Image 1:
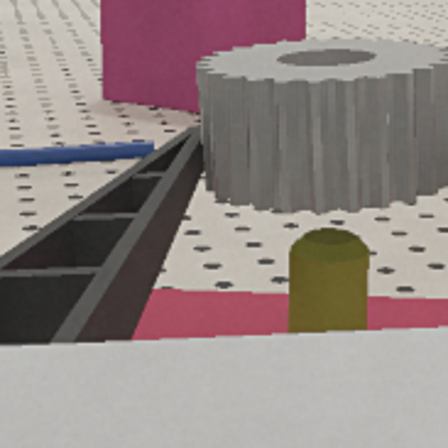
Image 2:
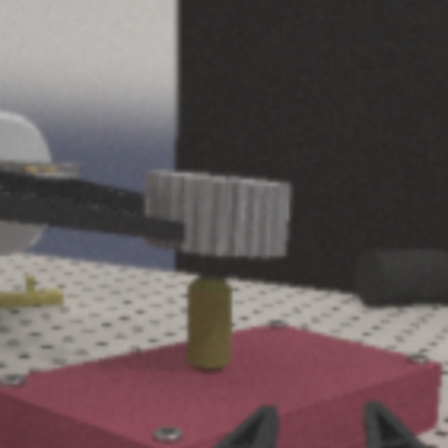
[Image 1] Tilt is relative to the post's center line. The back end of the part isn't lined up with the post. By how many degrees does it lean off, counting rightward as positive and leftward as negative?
-4°
